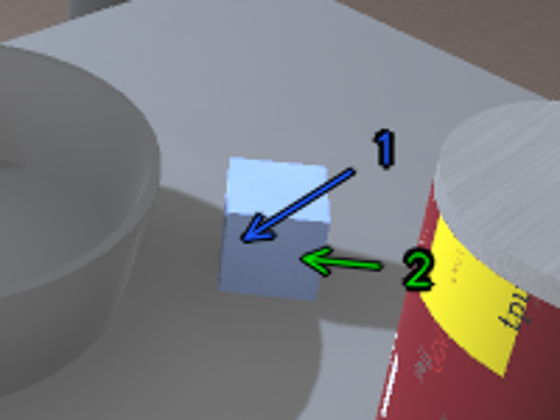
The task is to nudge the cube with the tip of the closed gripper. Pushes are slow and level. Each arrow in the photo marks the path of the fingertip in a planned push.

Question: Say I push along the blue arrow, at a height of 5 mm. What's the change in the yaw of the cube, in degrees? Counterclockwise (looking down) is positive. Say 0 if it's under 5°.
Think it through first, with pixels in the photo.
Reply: The push goes from [351, 171] to [246, 237].
In the photo, it goes mostly left.
The center of mass is at [272, 228]. Projected to the push's height, it's at [268, 254].
The push's line passes above the center of mass.
Pushing left, above the center of mass, turns it counterclockwise.
Answer: 36
